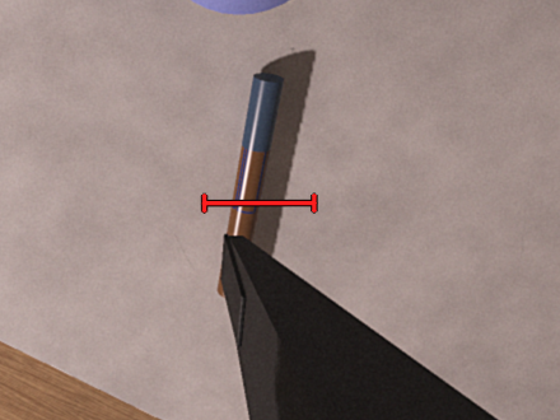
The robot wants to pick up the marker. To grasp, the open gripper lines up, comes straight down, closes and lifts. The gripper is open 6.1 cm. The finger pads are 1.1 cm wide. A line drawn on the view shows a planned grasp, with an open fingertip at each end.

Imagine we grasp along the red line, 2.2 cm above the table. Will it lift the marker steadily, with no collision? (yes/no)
no
